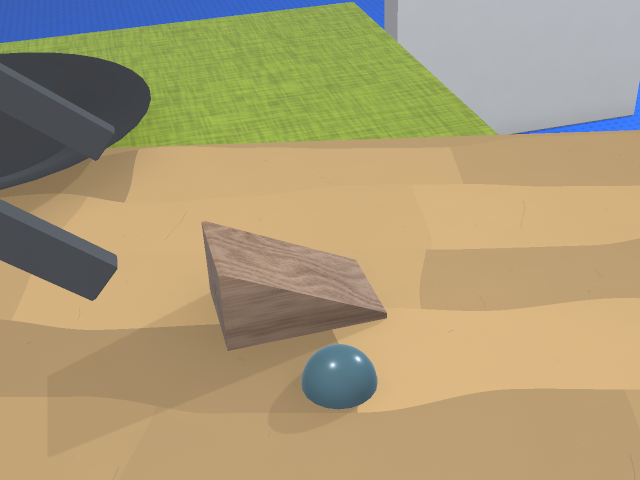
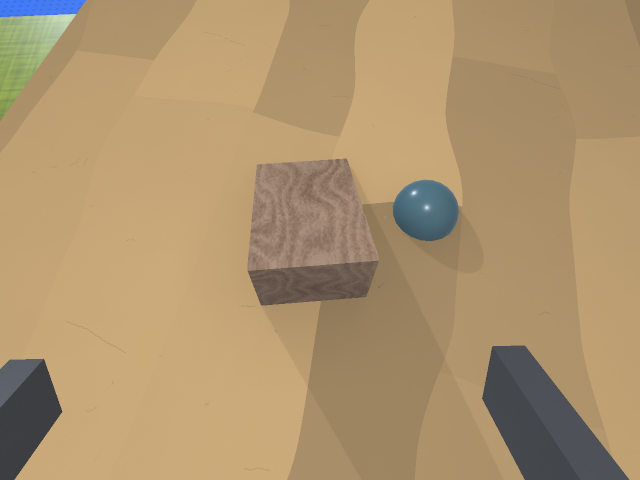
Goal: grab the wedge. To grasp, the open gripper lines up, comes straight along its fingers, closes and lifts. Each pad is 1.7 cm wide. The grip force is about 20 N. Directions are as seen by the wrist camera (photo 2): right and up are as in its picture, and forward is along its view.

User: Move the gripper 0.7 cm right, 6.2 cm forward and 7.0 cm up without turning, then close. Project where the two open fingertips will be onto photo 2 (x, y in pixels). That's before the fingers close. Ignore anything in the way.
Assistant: (173, 154) and (439, 149)

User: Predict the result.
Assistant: The fingers miss it, and close on air.
